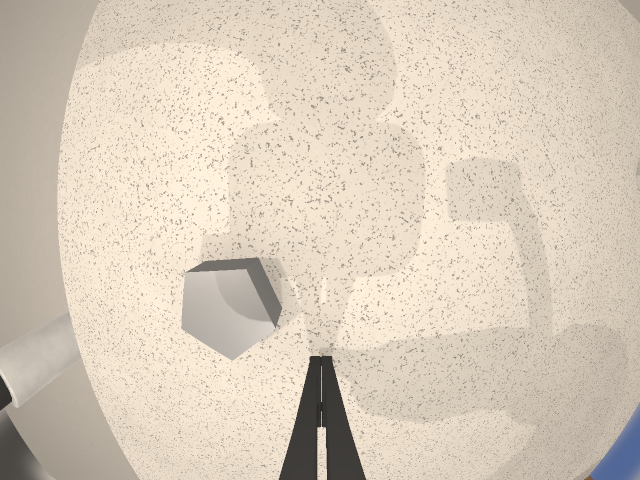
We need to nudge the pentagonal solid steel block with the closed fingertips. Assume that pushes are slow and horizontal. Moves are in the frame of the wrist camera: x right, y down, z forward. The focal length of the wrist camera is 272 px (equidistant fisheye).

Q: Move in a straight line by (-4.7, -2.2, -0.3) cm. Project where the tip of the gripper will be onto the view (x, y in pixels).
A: (235, 331)

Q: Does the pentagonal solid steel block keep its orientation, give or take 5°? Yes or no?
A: No
